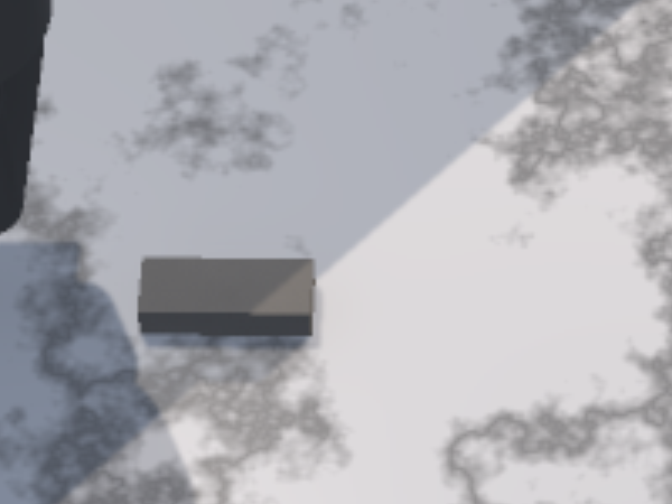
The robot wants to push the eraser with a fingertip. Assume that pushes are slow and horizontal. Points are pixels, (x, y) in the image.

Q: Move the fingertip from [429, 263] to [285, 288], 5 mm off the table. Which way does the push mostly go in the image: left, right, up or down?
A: left

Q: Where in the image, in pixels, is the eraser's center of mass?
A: [227, 296]

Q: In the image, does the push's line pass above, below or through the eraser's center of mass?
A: Through it

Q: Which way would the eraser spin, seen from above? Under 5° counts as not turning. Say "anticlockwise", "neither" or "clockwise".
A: neither
